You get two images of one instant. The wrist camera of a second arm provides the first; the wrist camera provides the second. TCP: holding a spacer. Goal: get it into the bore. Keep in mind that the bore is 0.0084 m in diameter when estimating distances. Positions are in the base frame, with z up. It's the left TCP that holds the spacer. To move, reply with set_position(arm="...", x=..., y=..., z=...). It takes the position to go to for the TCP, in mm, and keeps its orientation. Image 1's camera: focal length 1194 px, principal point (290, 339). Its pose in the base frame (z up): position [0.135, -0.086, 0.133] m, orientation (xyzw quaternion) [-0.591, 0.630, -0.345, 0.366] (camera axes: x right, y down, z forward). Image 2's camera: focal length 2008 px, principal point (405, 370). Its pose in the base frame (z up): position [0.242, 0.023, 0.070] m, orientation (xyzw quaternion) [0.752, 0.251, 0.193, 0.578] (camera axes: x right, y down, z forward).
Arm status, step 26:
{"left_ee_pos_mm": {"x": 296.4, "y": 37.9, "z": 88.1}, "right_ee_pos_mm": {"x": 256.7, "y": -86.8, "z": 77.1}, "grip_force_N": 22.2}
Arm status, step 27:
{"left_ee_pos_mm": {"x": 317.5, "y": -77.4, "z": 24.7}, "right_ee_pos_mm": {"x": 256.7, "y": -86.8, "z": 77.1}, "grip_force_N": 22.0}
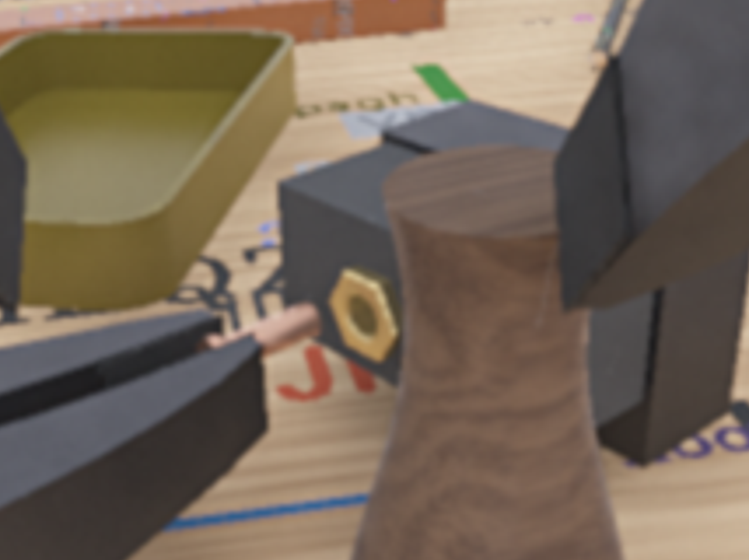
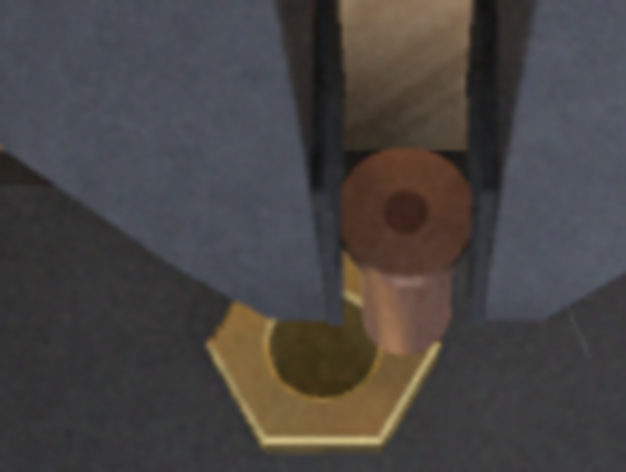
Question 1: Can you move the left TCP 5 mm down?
set_position(arm="left", x=317.5, y=-77.4, z=19.7)
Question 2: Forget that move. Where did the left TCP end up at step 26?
{"x": 296.4, "y": 37.9, "z": 88.1}
